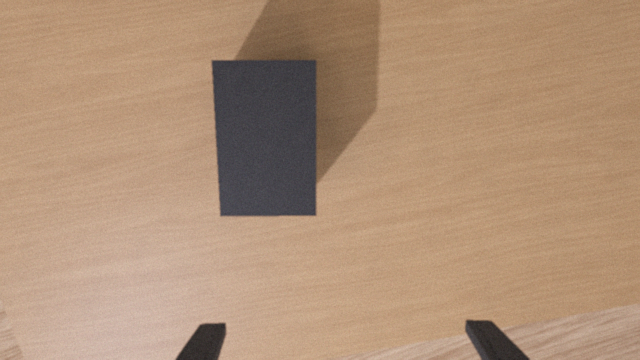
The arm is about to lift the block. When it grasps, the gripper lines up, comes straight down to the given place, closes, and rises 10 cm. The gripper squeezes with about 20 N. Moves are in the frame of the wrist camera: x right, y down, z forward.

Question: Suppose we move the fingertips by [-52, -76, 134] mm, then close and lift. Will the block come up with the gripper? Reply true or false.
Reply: false

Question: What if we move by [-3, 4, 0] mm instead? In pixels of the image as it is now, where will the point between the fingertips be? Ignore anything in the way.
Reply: [336, 340]

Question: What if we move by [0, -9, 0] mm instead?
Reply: [346, 295]
